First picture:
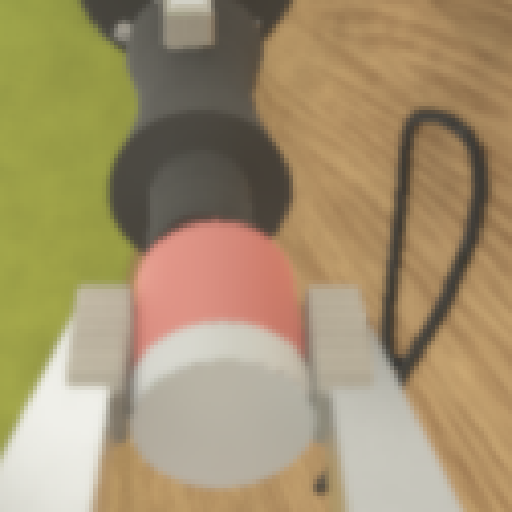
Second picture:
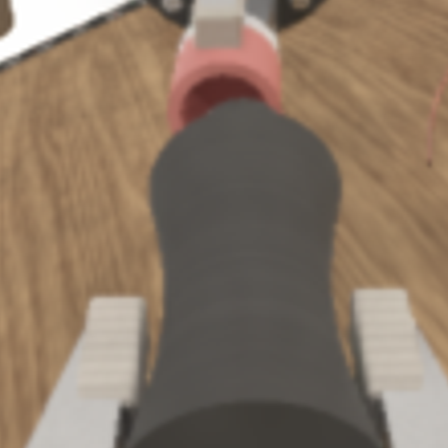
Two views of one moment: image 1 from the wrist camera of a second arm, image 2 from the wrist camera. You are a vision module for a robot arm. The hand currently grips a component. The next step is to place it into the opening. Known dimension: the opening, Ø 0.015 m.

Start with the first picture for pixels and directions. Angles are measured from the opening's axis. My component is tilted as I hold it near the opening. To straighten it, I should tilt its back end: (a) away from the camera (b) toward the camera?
b

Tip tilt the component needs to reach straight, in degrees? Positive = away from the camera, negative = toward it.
+2°

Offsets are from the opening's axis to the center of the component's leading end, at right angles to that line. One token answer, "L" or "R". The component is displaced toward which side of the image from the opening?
L

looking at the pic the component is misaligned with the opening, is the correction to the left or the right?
to the right

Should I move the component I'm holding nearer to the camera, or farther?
I should move it nearer.
